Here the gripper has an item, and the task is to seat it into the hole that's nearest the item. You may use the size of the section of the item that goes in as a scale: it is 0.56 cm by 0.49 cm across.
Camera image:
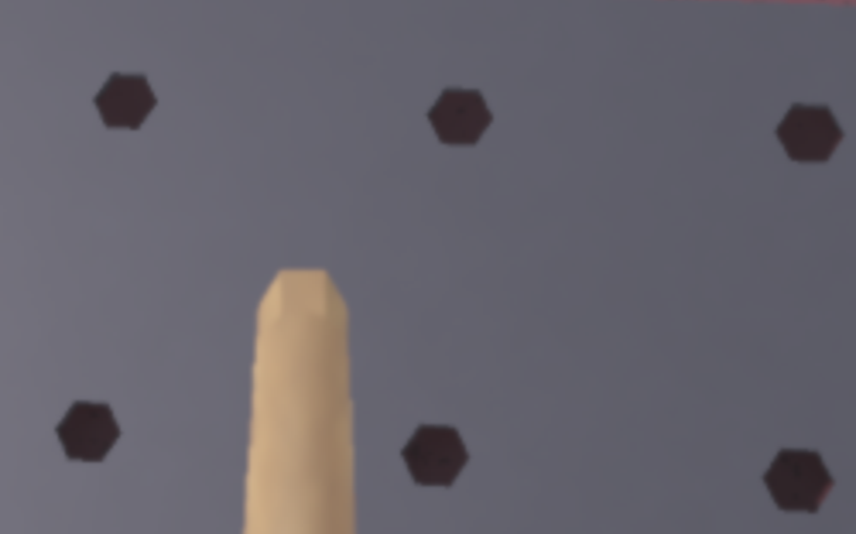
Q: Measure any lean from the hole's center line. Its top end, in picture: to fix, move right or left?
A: left

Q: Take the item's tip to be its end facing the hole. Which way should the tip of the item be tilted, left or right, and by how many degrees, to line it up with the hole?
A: Right, 7 degrees

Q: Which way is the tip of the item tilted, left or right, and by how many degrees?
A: Left, 7 degrees

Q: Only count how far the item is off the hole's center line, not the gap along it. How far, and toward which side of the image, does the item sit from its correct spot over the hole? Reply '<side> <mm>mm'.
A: left 1.9mm

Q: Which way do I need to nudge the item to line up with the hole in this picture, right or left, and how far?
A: Right, 1.9 mm

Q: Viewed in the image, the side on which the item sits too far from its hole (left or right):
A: Left

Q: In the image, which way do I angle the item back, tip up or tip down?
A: Tip down
